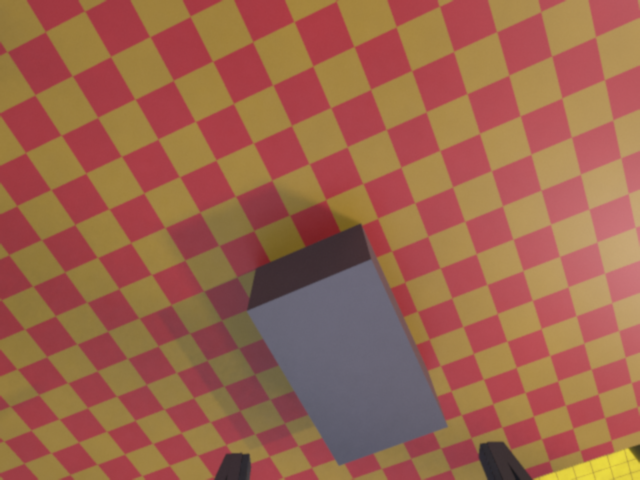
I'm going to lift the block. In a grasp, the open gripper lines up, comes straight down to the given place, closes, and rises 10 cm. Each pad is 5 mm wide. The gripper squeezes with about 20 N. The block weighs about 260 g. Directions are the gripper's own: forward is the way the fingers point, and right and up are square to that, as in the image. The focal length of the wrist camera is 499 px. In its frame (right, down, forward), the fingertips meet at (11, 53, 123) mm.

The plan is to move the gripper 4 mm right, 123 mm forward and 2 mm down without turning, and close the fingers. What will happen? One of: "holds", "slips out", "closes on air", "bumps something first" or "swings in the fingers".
slips out
